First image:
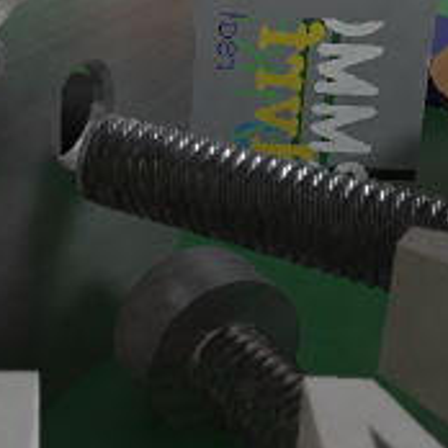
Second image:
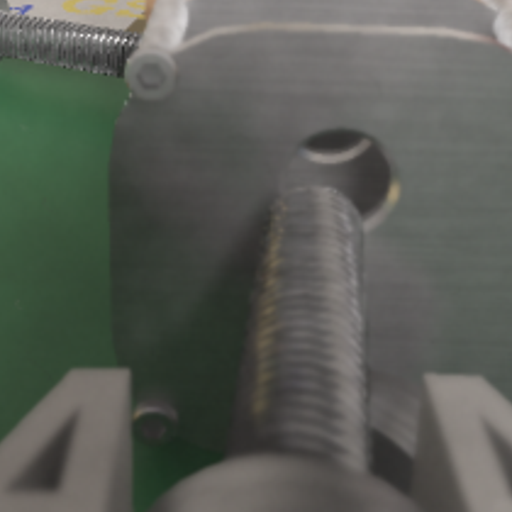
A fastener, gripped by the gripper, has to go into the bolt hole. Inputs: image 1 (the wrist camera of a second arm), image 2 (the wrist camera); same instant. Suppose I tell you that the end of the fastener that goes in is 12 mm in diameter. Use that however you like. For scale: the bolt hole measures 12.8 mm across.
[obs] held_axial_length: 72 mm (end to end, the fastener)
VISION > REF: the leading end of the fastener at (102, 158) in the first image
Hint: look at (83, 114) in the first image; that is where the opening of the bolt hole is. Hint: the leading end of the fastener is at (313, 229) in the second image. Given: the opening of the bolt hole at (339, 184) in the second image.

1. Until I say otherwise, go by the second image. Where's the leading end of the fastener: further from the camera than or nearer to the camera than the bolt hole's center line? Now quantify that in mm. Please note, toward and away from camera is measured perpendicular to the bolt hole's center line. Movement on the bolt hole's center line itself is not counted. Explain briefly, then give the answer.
The second image: tip at (313, 229), bolt hole at (339, 184)
The first image: tip at (102, 158), bolt hole at (83, 114)
Let g be the gap along the axis, d the offset away from the second image's camera, and s the offset to the right in the second image
s ≈ -3.7 mm
In the second image it looks 4.9 mm out along the axis: 0.42 g + 0.91 d + 0.03 s = 4.9
In the first image it looks 3.7 mm out along the axis: 0.86 g + 0.29 d + 0.42 s = 3.7
Solving: g = 5.0 mm, d = 3.2 mm
=> further, 3.2 mm

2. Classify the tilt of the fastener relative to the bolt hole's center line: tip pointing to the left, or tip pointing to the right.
right

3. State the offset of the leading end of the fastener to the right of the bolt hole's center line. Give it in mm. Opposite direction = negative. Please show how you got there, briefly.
Tip at (313, 229), bolt hole at (339, 184)
Gap along the axis ≈ 5.0 mm
Pushed straight in, it lands at (311, 211)
Its miss has a component of 30.1 px to the left
Scale that way ≈ 8.23 px/mm
Offset = 30.1 / 8.23 = 3.7 mm
=> -3.7

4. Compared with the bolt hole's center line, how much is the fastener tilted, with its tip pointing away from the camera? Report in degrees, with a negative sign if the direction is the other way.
3
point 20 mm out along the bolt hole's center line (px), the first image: (219, 152)
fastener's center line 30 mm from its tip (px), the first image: (312, 216)
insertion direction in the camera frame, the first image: [-0.85, -0.23, 0.48]
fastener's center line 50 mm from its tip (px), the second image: (295, 496)
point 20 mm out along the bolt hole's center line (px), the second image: (350, 263)
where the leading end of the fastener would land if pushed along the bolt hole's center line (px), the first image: (69, 148)

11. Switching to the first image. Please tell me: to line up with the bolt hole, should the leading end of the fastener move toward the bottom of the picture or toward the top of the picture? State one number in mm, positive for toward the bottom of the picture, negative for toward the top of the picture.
-4.7

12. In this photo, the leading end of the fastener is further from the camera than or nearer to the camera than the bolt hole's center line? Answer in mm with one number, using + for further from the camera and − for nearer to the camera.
-1.1
